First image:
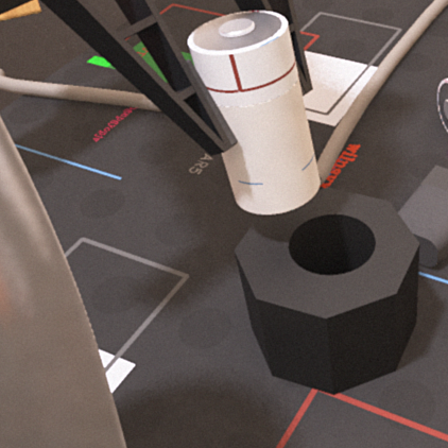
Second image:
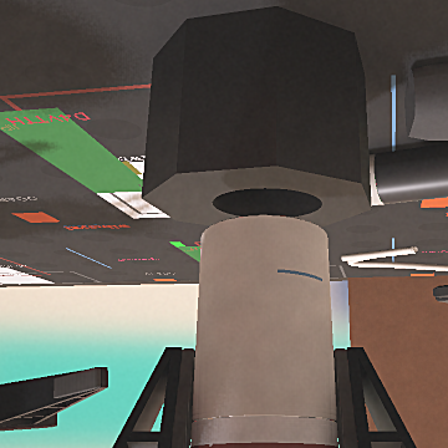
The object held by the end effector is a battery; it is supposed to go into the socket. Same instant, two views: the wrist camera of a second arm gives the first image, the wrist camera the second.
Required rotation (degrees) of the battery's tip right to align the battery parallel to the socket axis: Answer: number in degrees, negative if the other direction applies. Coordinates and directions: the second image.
1
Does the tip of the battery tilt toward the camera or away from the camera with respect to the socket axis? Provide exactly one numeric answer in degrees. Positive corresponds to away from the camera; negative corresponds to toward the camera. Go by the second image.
8
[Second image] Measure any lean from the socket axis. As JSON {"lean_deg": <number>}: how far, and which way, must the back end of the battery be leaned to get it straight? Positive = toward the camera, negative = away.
{"lean_deg": -8}
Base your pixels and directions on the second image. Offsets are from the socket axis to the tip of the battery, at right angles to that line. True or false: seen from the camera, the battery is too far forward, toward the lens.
True
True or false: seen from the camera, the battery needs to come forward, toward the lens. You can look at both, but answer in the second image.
False
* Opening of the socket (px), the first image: [332, 243]
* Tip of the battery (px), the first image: [277, 189]
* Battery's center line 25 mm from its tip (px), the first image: [259, 116]
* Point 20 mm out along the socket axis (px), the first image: [327, 193]
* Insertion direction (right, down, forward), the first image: [0.02, 0.69, 0.72]
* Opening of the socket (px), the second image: [267, 204]
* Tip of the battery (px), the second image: [264, 238]
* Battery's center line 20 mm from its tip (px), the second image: [264, 336]
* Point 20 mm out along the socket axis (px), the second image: [266, 288]
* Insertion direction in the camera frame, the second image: [0.01, -0.93, 0.36]
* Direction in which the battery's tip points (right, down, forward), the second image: [0.00, -0.88, 0.48]
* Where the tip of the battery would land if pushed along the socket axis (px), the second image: [265, 179]
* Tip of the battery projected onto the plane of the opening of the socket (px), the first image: [282, 220]
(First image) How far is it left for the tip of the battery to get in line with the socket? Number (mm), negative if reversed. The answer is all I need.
-14
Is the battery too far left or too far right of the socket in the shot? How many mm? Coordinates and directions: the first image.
Left, 14 mm
